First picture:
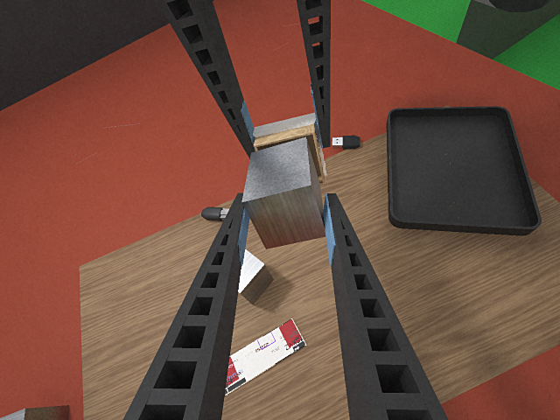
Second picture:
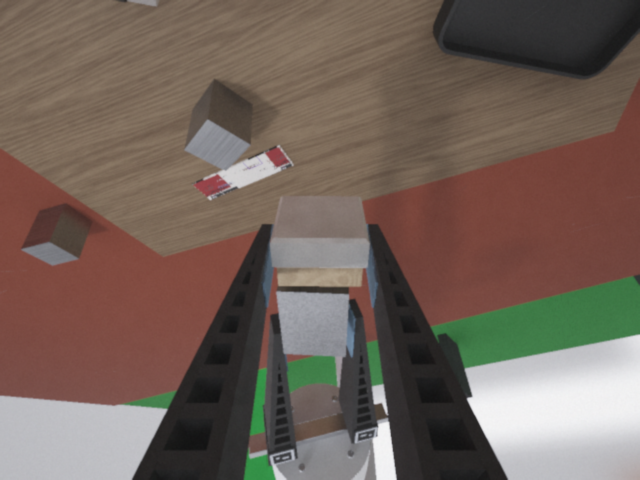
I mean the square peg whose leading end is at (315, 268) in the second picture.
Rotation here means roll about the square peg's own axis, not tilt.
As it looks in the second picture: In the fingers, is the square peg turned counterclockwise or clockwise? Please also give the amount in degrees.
clockwise, 17°

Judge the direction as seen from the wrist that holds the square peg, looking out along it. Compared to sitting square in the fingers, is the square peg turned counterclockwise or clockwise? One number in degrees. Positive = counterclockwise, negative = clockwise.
+17

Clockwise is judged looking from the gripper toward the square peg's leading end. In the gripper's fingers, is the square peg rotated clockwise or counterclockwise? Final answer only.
counterclockwise
